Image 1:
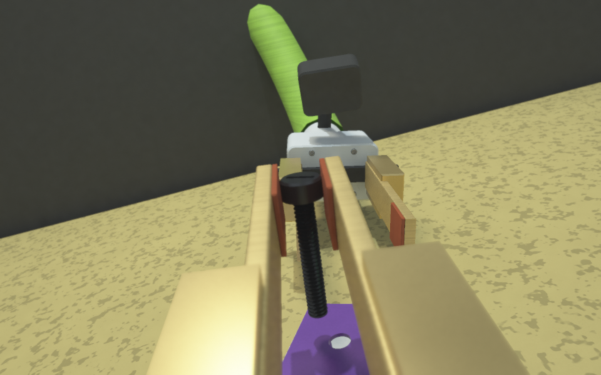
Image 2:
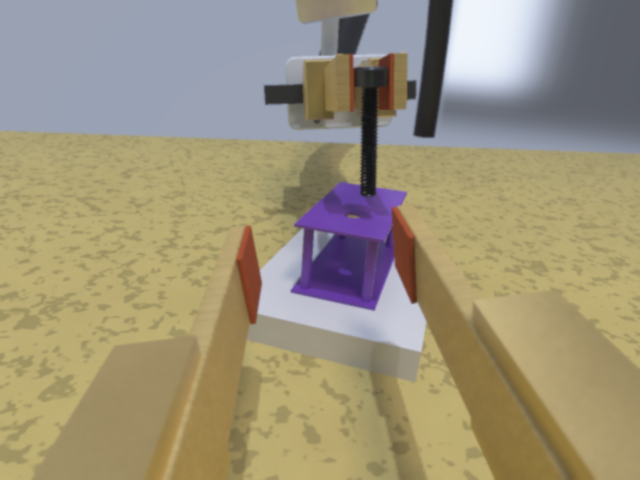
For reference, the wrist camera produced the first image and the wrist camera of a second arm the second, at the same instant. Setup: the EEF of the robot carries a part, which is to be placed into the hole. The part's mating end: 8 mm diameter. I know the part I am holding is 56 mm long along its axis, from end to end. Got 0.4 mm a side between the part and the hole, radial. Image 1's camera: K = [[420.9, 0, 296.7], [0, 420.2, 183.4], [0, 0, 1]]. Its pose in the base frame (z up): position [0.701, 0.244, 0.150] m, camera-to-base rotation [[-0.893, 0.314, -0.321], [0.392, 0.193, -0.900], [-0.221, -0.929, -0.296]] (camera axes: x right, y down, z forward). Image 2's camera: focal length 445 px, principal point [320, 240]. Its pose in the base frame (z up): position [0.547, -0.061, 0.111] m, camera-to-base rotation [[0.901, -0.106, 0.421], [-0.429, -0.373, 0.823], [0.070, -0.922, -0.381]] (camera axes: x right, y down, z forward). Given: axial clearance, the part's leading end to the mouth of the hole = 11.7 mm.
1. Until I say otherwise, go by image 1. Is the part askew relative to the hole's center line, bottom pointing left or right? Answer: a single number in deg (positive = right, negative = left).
-5
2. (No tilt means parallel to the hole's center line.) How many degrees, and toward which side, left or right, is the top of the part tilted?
5 degrees, right
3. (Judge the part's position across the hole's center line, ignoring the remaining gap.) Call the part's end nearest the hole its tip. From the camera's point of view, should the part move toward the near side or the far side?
Toward the near side.
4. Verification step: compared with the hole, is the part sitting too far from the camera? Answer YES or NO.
YES
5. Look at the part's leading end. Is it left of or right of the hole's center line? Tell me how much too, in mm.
left, 5.7 mm
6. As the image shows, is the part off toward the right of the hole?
No
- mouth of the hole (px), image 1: [339, 340]
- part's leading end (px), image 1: [318, 312]
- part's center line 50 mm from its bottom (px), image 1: [302, 193]
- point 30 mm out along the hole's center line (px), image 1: [324, 274]
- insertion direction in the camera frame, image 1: [0.22, 0.93, 0.30]
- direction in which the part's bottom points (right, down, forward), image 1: [0.13, 0.95, 0.30]
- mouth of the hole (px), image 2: [352, 214]
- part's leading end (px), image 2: [368, 194]
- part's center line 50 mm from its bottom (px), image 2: [370, 81]
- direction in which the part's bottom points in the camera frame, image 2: [0.02, 0.92, 0.39]
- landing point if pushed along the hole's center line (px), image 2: [365, 218]
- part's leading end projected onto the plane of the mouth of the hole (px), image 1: [324, 337]
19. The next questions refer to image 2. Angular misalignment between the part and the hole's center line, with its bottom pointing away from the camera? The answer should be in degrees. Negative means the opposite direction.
1
